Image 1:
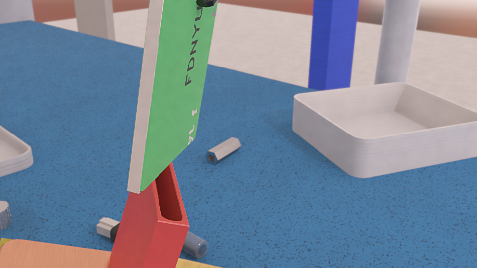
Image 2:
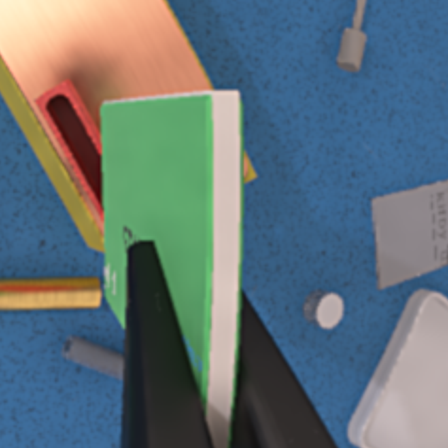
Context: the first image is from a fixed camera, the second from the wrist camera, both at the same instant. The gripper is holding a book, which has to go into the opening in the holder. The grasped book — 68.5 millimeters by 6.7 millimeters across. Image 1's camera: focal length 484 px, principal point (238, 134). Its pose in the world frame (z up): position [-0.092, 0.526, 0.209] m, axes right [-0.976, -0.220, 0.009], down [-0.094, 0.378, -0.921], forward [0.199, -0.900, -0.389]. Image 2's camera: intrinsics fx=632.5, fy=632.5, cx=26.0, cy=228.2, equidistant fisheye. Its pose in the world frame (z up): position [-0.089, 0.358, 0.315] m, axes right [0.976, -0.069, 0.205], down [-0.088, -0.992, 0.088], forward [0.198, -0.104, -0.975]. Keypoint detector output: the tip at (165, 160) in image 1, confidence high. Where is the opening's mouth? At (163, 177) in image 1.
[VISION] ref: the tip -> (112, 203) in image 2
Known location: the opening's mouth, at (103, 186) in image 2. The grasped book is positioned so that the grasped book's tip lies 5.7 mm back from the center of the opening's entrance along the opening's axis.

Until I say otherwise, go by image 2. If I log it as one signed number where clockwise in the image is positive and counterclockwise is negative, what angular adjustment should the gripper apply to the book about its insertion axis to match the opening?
-27°
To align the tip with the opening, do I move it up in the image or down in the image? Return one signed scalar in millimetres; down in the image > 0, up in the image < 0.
-4.9
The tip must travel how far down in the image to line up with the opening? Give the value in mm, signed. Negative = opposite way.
-4.9
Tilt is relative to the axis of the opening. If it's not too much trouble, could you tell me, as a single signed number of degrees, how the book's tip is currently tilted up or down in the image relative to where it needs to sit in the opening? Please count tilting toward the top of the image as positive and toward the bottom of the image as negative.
-4°
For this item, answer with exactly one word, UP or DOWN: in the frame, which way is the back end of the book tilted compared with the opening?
UP
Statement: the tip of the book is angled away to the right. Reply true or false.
false
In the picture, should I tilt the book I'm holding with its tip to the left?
No
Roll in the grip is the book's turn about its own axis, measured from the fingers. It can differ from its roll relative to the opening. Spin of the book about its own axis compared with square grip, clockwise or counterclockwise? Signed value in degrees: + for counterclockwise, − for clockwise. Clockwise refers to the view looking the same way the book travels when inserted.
0
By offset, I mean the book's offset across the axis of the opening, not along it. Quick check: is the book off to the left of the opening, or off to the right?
It's off to the right.
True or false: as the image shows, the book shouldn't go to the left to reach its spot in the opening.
False
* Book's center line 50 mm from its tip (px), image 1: (181, 50)
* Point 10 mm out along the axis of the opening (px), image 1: (170, 157)
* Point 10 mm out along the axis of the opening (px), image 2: (104, 192)
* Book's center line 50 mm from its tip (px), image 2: (147, 231)
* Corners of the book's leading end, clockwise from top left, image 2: (102, 104), (117, 104), (121, 298), (107, 299)
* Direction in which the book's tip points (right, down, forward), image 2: [-0.05, -0.18, 0.98]
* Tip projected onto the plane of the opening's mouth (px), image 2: (111, 200)
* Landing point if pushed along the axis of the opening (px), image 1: (162, 171)
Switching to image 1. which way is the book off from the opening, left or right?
left
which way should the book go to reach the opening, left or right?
right
